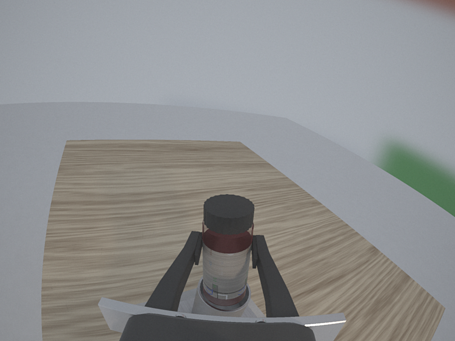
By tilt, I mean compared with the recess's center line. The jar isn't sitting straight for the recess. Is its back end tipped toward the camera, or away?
Away
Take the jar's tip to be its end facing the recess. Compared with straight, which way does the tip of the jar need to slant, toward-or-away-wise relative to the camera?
Away from the camera
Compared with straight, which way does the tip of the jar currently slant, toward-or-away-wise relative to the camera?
Toward the camera
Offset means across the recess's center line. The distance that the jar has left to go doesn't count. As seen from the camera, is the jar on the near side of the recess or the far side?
near
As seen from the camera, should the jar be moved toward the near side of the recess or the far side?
far
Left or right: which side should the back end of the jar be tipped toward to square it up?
Right
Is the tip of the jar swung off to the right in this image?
Yes.
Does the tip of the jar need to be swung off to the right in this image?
No.
